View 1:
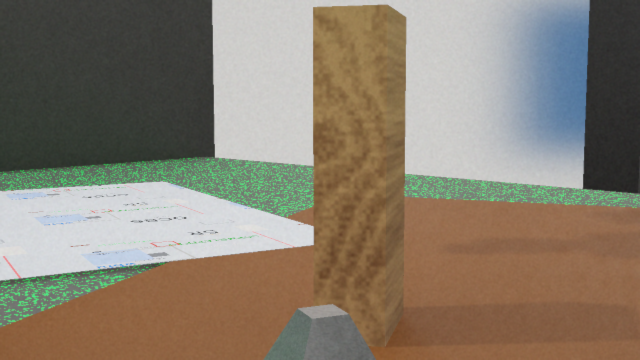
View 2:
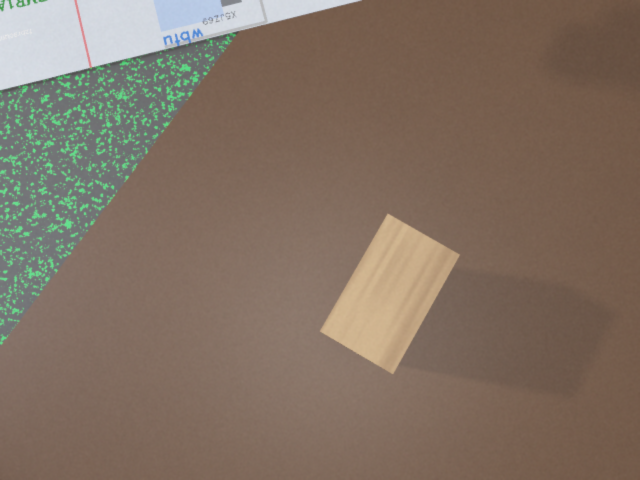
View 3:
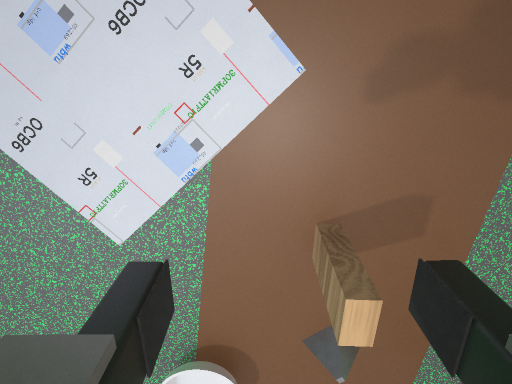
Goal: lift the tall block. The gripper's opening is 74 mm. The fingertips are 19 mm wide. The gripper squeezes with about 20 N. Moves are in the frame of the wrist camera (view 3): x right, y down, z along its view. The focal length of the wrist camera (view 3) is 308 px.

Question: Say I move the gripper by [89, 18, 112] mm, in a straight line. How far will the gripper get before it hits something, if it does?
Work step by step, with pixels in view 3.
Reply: Path of the gripper's tip: [291, 285] to [405, 261]
Height above the table: 156 mm to 56 mm
After 124 mm, a finger hits the tall block at [335, 275].
Answer: About 124 mm

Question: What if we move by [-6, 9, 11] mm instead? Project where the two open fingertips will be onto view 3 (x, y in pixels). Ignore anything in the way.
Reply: [163, 302] and [378, 302]

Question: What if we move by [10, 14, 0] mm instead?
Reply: [204, 329] and [445, 329]

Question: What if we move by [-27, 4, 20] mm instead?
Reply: [115, 279] and [313, 278]
